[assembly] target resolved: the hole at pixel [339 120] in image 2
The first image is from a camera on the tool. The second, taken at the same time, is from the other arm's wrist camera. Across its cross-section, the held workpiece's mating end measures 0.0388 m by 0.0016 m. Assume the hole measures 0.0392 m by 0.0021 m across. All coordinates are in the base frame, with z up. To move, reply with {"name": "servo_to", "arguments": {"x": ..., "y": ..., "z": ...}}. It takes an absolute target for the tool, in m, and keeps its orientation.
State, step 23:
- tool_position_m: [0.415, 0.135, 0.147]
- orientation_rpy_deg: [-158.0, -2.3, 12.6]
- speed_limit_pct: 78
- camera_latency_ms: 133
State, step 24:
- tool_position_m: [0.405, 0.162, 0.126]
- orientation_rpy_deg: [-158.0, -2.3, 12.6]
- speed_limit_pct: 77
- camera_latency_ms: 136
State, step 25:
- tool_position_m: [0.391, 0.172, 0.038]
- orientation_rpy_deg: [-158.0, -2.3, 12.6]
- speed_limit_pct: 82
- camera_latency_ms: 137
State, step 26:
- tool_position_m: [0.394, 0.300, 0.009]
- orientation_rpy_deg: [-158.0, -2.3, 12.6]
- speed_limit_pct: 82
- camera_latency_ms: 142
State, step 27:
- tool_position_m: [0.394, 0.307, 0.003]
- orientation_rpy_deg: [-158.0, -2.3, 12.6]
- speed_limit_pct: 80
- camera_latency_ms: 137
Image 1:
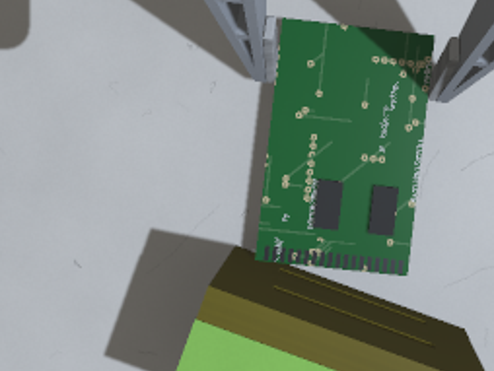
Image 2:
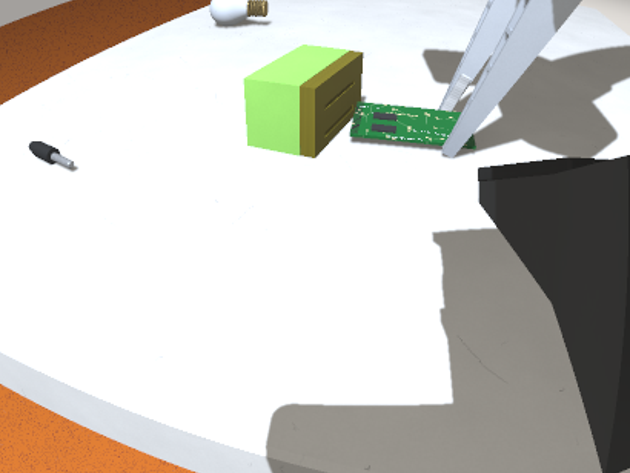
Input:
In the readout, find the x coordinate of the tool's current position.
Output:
0.394 m
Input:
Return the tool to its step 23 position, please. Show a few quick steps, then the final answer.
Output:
Now at [0.394, 0.307, 0.003]
Move by [0.021, -0.172, 0.144]
x: 0.394 + 0.021 = 0.415
y: 0.307 - 0.172 = 0.135
z: 0.003 + 0.144 = 0.147
Answer: {"name": "servo_to", "arguments": {"x": 0.415, "y": 0.135, "z": 0.147}}
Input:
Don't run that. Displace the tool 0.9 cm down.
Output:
{"name": "servo_to", "arguments": {"x": 0.394, "y": 0.307, "z": -0.006}}
